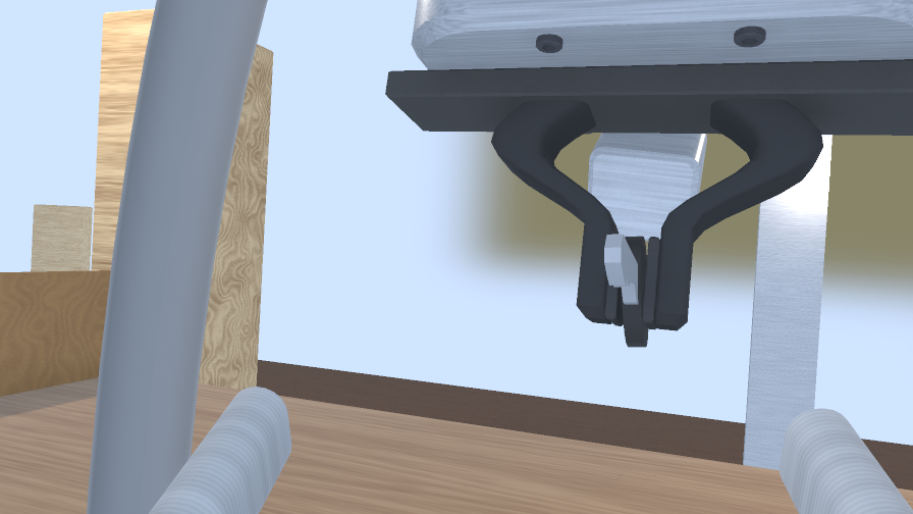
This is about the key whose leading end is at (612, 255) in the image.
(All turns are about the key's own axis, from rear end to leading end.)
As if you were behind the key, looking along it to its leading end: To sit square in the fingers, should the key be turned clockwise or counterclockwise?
counterclockwise
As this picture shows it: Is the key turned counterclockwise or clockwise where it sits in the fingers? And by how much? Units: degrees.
5 deg counterclockwise
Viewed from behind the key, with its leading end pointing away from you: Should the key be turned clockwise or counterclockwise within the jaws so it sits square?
counterclockwise
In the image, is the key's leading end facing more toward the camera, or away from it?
toward
